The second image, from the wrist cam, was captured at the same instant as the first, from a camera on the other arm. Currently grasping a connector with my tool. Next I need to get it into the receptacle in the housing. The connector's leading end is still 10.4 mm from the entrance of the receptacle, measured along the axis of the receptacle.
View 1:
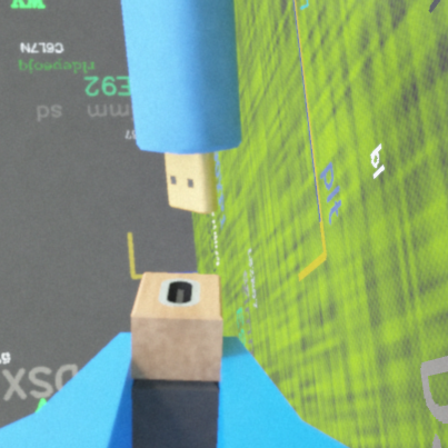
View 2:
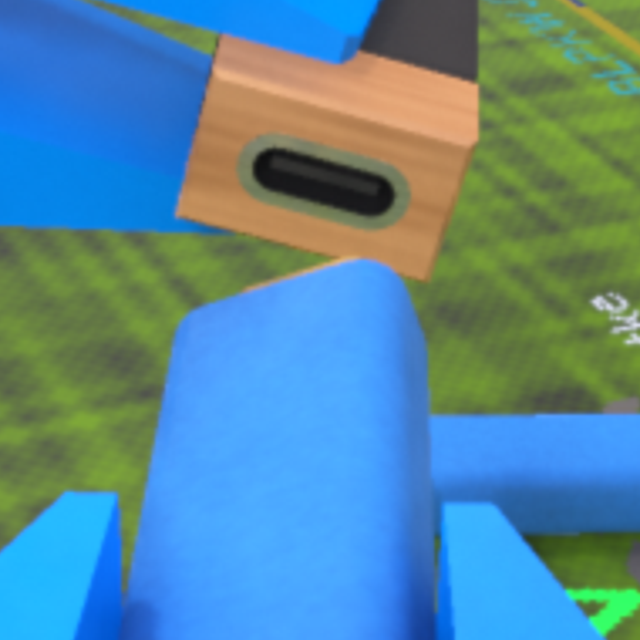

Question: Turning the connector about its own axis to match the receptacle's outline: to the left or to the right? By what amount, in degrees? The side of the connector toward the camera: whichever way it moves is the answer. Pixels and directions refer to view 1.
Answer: 34.6 deg left
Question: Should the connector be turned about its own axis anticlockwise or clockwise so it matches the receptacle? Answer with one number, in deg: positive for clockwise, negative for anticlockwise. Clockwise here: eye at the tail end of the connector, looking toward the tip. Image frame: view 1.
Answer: 34.6
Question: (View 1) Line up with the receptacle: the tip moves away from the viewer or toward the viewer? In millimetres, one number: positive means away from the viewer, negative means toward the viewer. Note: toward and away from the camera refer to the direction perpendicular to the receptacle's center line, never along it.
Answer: 0.1
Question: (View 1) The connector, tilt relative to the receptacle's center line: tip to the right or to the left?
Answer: right
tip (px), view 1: (193, 208)
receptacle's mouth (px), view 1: (179, 292)
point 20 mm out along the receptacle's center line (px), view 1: (183, 123)
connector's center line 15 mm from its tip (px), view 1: (182, 72)
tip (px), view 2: (305, 289)
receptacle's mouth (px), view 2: (323, 182)
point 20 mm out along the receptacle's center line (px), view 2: (301, 361)
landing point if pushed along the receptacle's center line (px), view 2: (316, 201)
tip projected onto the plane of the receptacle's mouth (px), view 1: (191, 292)
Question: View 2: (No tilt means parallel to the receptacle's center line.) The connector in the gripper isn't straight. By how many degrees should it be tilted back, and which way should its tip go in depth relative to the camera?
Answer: 6.1°, tip toward the camera
